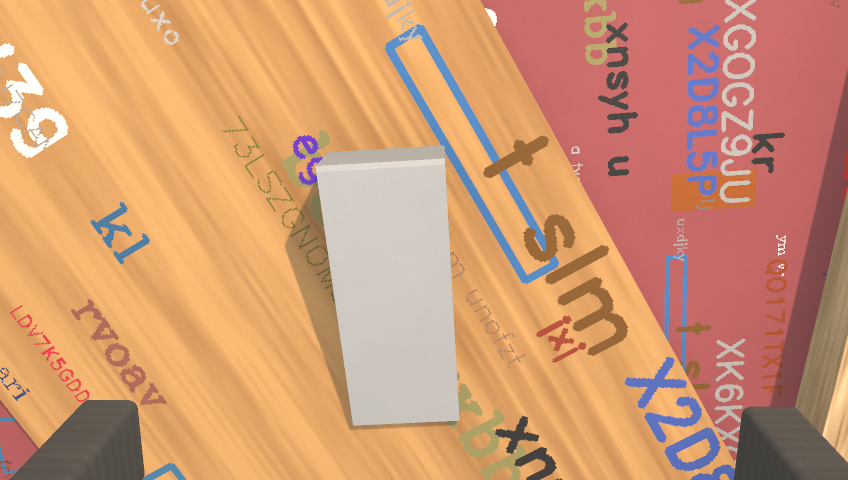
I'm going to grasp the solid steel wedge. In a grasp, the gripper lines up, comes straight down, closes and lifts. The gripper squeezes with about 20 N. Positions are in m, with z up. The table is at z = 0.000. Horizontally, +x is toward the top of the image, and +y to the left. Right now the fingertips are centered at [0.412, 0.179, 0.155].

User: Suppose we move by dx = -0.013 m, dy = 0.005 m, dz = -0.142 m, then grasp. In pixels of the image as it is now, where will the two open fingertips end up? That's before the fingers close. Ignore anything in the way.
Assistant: [280, 266] and [568, 268]

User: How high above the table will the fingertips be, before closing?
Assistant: 0.013 m

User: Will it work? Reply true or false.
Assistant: true
